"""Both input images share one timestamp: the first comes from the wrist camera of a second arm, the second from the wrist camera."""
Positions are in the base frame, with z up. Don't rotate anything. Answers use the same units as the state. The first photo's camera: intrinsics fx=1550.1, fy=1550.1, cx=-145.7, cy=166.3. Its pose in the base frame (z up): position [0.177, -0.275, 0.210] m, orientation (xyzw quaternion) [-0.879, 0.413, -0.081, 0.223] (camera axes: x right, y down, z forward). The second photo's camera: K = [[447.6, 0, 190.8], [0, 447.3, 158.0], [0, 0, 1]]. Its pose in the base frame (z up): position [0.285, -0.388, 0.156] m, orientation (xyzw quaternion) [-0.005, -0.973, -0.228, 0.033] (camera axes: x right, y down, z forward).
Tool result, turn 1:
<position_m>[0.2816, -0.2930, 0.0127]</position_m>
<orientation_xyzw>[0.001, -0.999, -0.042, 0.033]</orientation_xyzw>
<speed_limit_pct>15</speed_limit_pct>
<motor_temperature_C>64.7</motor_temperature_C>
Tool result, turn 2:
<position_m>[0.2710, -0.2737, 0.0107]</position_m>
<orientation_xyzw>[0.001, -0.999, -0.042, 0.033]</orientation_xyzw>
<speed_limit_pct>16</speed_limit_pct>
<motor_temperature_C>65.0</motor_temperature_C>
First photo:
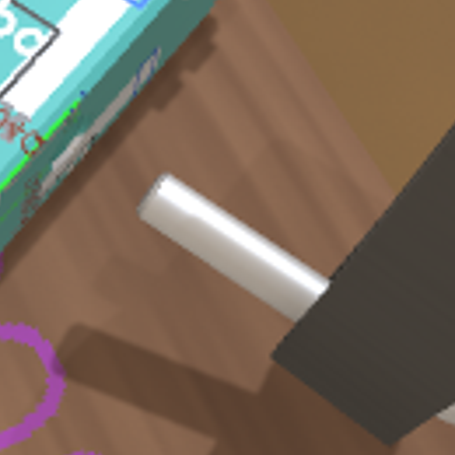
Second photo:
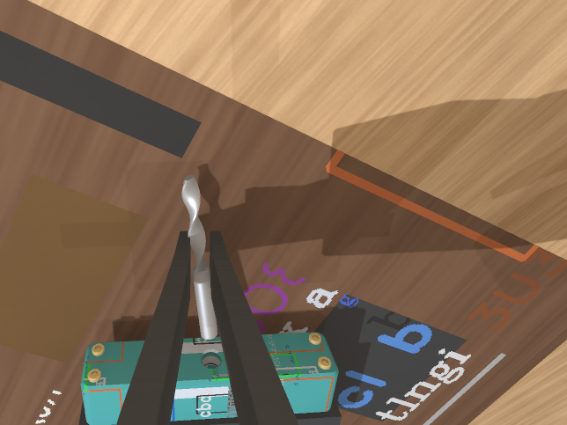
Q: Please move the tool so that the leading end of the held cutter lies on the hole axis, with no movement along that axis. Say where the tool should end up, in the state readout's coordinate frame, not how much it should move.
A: [0.2700, -0.2737, 0.0121]

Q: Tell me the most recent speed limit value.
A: 16%

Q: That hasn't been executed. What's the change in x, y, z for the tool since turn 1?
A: [-0.0106, 0.0193, -0.0020]
